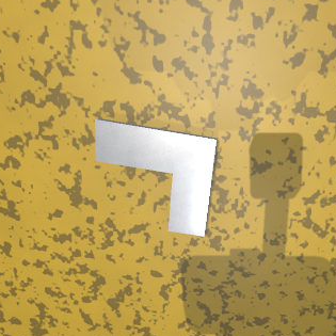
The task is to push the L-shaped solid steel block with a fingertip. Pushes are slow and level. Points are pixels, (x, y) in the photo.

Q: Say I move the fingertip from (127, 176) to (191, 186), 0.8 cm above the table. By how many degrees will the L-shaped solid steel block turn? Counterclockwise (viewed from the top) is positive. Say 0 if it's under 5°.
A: 10
